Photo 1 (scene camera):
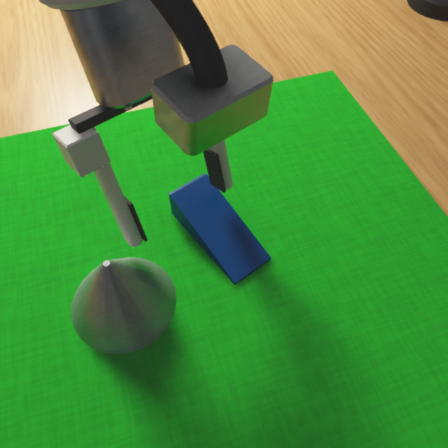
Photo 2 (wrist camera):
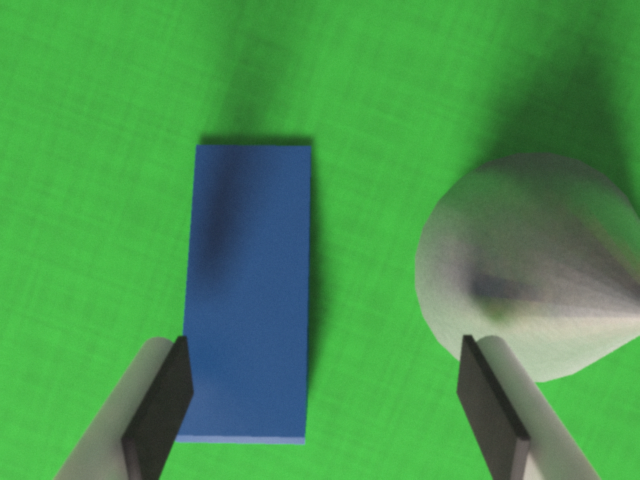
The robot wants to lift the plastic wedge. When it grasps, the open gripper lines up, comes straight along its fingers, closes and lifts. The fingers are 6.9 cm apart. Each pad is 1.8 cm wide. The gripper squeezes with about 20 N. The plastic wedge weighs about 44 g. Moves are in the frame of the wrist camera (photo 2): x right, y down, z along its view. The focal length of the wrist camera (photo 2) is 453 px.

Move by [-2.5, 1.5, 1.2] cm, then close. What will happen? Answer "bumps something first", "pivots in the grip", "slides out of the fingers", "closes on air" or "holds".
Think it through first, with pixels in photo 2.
Open fingertips: [113, 407] and [355, 406]
Their height above the table: 2.6 cm
Way in: clear.
The fingers overlap it by 0.3 cm from their tips.
Width at the pads: 3.6 cm
Once gripped, the pads press on it head-on.
Weight: about 44 g
Center of mass: [250, 318]
The pads can hold that.
Answer: holds
